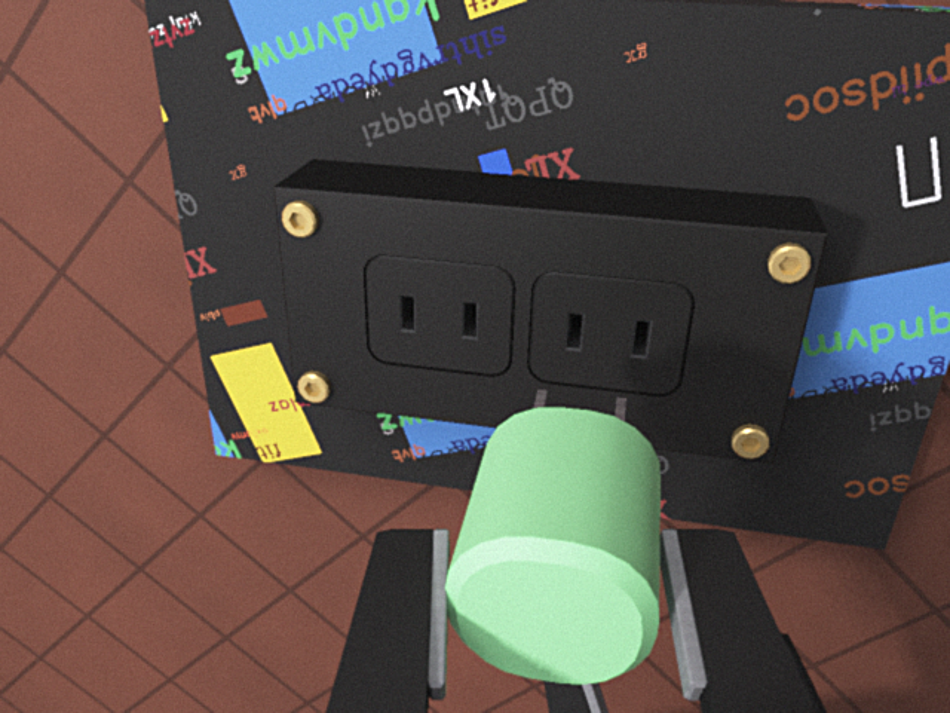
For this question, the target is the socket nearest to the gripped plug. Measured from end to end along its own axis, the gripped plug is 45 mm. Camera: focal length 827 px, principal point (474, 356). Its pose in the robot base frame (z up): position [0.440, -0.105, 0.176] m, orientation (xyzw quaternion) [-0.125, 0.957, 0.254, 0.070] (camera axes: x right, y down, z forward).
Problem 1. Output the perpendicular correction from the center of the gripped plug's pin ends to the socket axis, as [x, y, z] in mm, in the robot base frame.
[-2.6, -0.7, 0.0]
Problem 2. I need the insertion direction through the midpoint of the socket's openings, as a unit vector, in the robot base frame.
[0.00, 0.00, -1.00]
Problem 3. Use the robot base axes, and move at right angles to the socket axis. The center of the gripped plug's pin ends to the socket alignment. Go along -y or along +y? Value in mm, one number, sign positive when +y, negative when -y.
-1
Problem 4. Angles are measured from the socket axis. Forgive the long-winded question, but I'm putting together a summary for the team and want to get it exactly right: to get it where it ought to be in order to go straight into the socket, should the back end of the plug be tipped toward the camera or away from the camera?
Toward
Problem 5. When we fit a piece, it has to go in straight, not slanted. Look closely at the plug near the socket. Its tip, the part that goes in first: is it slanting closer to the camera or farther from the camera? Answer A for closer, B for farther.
A
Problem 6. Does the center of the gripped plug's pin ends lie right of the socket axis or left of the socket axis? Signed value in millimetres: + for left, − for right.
+3
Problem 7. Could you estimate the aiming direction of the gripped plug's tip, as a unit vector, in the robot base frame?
[0.01, -0.05, -1.00]
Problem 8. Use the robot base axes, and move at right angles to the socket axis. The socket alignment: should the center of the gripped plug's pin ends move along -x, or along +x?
-x
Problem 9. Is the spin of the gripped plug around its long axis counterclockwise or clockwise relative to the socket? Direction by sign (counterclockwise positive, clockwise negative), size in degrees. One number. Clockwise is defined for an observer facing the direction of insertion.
+1
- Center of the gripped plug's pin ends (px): (580, 408)
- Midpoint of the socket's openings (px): (607, 335)
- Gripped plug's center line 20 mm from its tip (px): (568, 487)
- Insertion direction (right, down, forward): [0.20, -0.47, 0.86]
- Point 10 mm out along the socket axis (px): (604, 360)
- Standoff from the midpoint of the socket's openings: 27 mm
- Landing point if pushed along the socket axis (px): (593, 335)
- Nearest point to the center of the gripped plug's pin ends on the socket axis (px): (597, 409)
